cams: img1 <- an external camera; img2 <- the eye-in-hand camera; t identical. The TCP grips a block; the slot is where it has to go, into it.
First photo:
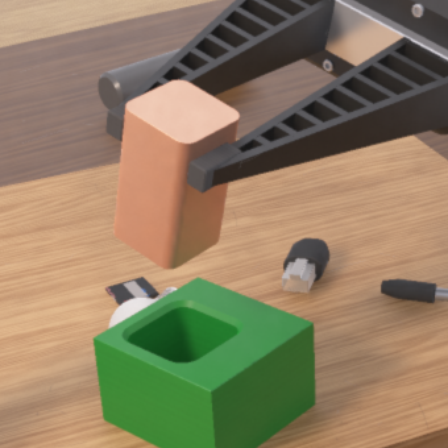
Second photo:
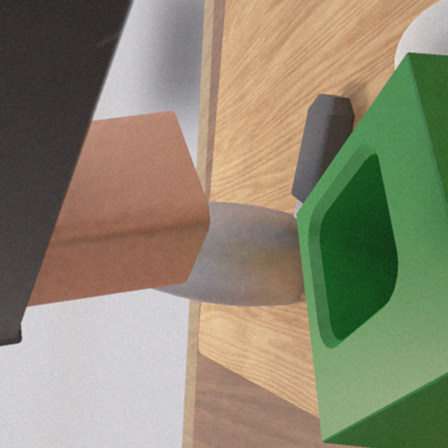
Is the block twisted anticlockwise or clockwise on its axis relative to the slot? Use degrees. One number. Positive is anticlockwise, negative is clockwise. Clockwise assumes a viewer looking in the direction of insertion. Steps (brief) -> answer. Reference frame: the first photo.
Across its leading end, its midline runs from [136, 216] to [197, 255]
Matched to the slot, that would run from [137, 215] to [196, 256]
So it's rolled about 2° anticlockwise
Answer: 2

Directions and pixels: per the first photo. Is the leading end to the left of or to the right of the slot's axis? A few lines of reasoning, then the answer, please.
Leading end at [166, 235], slot at [182, 330]
Gap along the axis ≈ 36.3 mm
Pushed straight in, it lands at [174, 321]
Its miss has a component of 7.7 px to the left
Scale that way ≈ 2.69 px/mm
Offset = 7.7 / 2.69 = 2.9 mm
Answer: left

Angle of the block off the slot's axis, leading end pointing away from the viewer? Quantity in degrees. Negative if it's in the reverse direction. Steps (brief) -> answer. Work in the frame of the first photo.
If it were straight, the block would be seen about 63° from end-on
It's seen about 52° from end-on
Its back end leans 63 - 52 = 11° toward the viewer, so its leading end points away from the viewer
Answer: 11

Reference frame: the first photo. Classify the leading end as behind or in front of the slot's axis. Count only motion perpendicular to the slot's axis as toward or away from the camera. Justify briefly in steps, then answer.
The first photo: leading end at [166, 235], slot at [182, 330]
The second photo: leading end at [177, 199], slot at [345, 248]
Let g be the gap along the axis, d the offset away from the first photo's camera, and s the offset to the right in the first photo
s ≈ -2.8 mm
In the first photo it looks 34.5 mm out along the axis: 0.85 g + 0.52 d = 34.5
In the second photo it looks -7.2 mm across the axis (down is positive): -0.98 d + 0.22 s = -7.2
Solving: g = 36.5 mm, d = 6.7 mm
Answer: behind

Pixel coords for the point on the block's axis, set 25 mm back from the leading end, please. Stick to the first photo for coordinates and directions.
[174, 179]

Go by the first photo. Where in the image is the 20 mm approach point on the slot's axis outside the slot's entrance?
[178, 283]

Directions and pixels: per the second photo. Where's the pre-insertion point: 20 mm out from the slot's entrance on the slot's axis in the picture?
[251, 239]

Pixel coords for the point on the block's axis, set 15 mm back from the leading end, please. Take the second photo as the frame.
[110, 208]

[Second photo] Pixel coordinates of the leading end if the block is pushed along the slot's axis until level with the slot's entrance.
[346, 215]

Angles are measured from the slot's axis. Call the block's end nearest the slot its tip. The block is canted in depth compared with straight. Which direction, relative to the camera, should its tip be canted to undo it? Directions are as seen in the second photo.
Toward the camera

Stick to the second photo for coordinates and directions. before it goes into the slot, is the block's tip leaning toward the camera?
no

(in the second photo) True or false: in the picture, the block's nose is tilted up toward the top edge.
True

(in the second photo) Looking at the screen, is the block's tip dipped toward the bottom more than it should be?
No

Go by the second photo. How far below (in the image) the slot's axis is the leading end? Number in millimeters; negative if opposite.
-7.2
